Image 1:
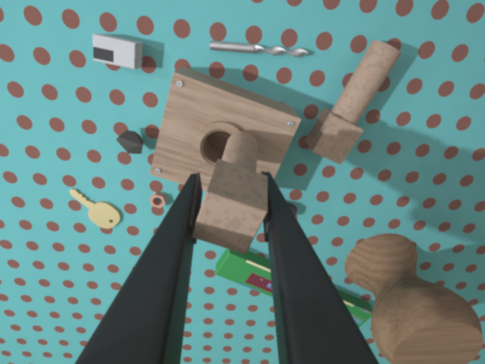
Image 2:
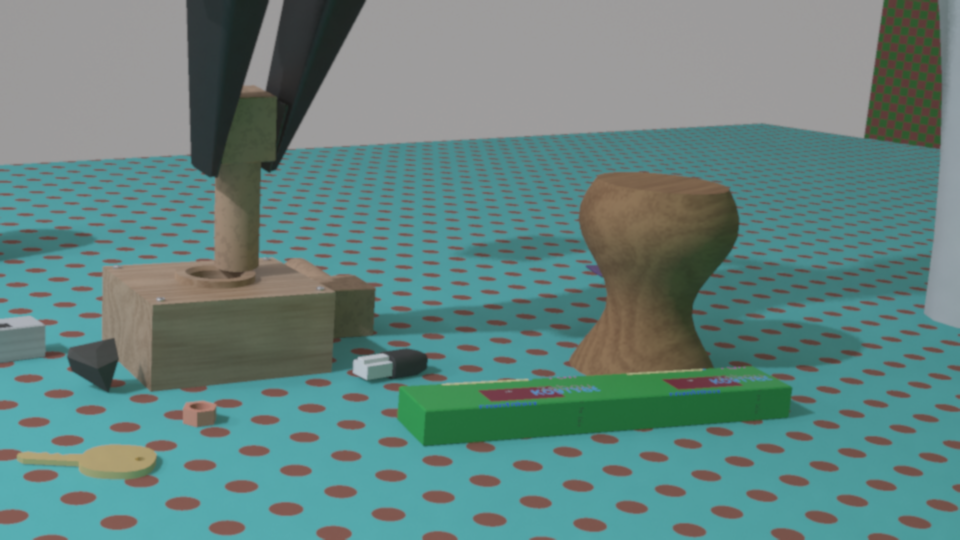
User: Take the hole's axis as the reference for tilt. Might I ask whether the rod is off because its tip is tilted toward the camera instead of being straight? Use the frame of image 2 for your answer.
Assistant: No
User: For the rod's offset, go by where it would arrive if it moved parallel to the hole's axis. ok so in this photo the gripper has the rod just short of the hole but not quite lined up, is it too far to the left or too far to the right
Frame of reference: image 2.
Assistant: too far to the right
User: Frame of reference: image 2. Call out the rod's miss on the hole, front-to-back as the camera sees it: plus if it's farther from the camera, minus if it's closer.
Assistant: +12 mm
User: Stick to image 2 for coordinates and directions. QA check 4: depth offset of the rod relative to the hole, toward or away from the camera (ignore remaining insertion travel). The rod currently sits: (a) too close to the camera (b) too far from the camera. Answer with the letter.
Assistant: b
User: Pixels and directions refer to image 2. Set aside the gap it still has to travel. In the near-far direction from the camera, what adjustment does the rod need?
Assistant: Move it nearer the camera.
